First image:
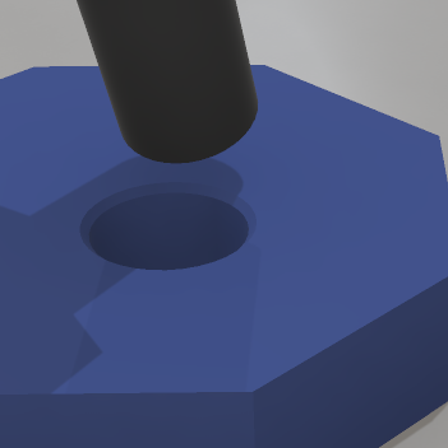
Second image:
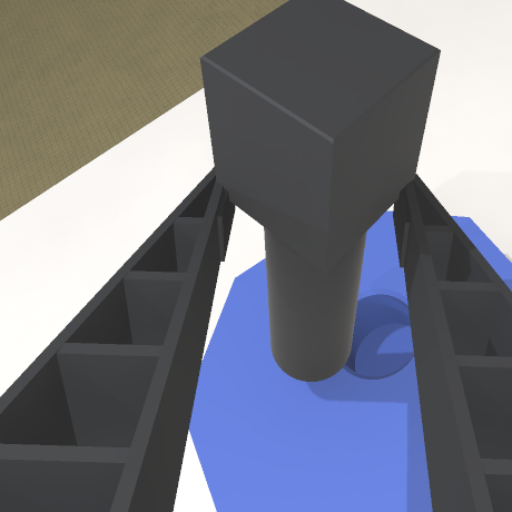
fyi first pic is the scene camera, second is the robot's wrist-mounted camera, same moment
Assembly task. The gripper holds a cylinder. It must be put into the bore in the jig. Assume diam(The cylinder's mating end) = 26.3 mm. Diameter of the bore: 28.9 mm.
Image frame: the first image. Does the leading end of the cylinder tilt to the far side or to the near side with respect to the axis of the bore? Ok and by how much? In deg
far side, 17°

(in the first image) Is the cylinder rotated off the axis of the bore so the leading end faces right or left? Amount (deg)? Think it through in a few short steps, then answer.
Leading end at [188, 112]
20 mm back along its center line: [165, 29]
If it were straight, that would be at [182, 9]
The difference has a component of 18.3 px left
At about 5.68 px/mm, that's 18.3 / 5.68 = 3.2 mm
Its top leans asin(3.2 / 20) = 9° that way, so its leading end points right
Answer: right, 9°

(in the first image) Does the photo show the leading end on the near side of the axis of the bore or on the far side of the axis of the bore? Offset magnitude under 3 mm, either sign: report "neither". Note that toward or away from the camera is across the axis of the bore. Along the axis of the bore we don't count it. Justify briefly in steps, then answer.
The first image: leading end at [188, 112], bore at [168, 224]
The second image: leading end at [311, 341], bore at [375, 332]
Let g be the gap along the axis, d the offset away from the first image's camera, and s the offset to the right in the first image
s ≈ 5.0 mm
In the first image it looks 20.5 mm out along the axis: 0.87 g + 0.49 d - 0.01 s = 20.5
In the second image it looks -19.3 mm across the axis (right is positive): -0.99 d - 0.12 s = -19.3
Solving: g = 13.0 mm, d = 18.9 mm
Answer: far side

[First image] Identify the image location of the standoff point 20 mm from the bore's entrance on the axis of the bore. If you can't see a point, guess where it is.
[161, 123]

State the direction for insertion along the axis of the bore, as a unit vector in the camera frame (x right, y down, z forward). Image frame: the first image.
[0.00, 0.81, 0.59]

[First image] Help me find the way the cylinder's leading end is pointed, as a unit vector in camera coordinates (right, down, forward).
[0.13, 0.58, 0.81]

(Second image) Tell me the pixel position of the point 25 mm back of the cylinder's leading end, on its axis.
[312, 303]

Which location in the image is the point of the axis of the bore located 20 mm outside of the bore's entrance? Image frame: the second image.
[359, 305]

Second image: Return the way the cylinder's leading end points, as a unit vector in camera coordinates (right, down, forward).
[-0.03, 0.71, 0.71]

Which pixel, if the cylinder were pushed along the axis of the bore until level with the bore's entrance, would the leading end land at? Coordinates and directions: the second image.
[323, 357]

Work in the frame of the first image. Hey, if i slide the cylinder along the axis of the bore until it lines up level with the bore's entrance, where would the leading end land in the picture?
[192, 173]
